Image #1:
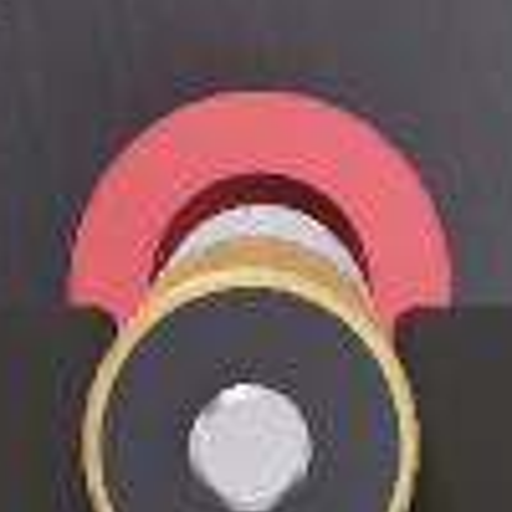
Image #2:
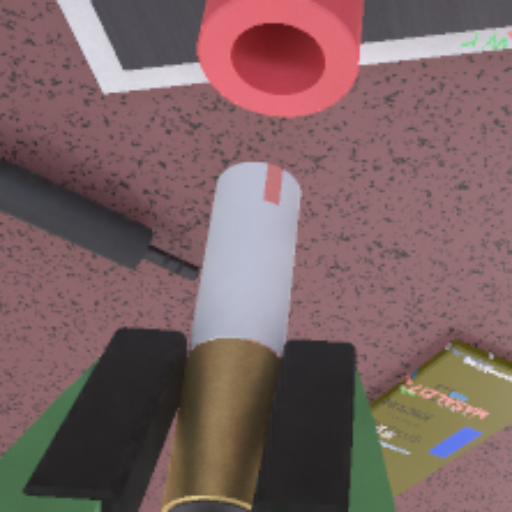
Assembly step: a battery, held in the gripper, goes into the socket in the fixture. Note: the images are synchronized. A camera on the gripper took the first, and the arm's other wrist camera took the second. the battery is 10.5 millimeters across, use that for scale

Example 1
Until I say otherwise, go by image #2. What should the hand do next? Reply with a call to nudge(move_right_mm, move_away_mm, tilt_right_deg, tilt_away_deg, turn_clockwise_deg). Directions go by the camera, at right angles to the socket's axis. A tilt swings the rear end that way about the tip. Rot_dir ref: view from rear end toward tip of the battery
nudge(0.0, -0.5, -1, 0, 0)
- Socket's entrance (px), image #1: (260, 287)
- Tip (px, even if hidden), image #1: (261, 315)
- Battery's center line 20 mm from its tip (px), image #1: (257, 359)
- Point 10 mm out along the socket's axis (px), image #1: (260, 302)
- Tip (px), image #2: (259, 188)
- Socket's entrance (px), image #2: (278, 60)
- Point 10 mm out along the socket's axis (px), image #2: (270, 110)
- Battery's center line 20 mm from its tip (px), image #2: (241, 321)
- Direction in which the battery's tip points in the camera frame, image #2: [0.03, -0.76, 0.65]
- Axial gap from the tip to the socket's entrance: 23.4 mm
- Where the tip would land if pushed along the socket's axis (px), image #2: (277, 62)
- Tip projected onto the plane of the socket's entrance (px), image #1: (260, 279)
